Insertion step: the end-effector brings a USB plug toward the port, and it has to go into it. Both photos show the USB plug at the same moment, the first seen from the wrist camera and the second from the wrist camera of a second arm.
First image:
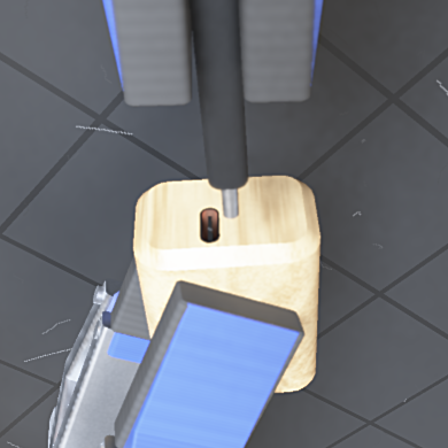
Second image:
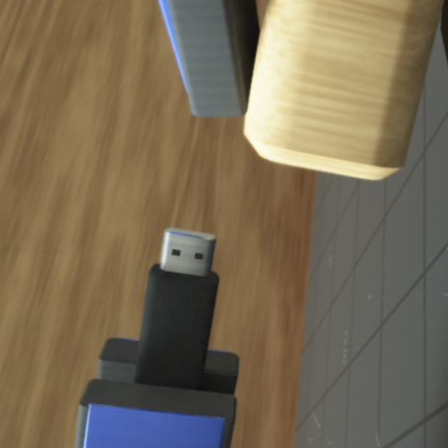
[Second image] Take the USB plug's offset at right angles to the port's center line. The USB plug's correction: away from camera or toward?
Toward the camera.
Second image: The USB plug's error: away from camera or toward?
Away from the camera.
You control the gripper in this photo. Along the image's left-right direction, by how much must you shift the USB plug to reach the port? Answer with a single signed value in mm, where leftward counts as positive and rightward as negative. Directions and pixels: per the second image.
-14.0 mm
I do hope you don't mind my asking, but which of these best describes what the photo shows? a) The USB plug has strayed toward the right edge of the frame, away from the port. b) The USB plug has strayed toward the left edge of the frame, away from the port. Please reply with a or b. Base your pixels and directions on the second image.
b
